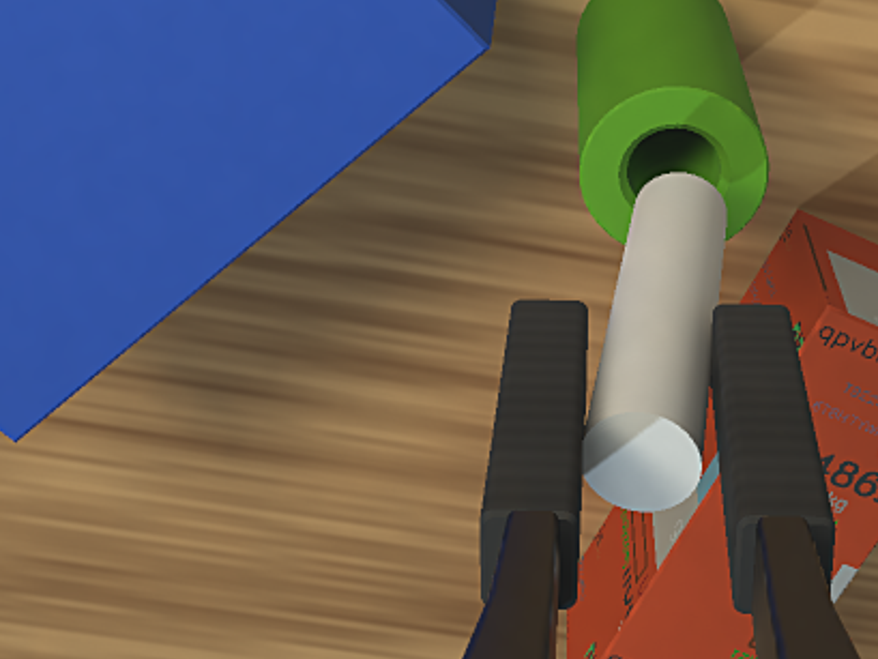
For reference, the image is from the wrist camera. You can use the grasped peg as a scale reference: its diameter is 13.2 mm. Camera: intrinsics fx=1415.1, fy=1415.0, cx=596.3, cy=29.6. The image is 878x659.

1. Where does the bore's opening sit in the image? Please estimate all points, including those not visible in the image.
[674, 174]
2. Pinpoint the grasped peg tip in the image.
[680, 213]
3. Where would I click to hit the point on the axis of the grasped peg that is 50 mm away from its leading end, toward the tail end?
[643, 442]
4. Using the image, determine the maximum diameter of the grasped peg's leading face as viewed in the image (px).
93 px
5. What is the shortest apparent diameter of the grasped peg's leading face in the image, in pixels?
80 px
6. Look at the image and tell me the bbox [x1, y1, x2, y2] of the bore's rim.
[627, 132, 721, 216]
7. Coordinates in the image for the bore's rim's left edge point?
[627, 182]
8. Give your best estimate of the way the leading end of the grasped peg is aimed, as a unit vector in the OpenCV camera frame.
[0.13, -0.38, 0.91]
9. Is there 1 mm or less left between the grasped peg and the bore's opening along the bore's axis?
No
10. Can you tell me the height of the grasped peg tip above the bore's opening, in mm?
10 mm
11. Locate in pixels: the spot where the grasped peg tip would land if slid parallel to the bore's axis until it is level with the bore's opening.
[675, 180]
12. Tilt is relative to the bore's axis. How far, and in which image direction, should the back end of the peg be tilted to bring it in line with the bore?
9° to the right
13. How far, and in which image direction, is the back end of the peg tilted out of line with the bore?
9° to the left
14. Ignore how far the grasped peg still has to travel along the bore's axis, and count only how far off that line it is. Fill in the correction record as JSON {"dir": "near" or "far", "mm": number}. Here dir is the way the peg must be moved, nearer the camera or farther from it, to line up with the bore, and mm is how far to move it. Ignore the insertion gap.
{"dir": "near", "mm": 1}
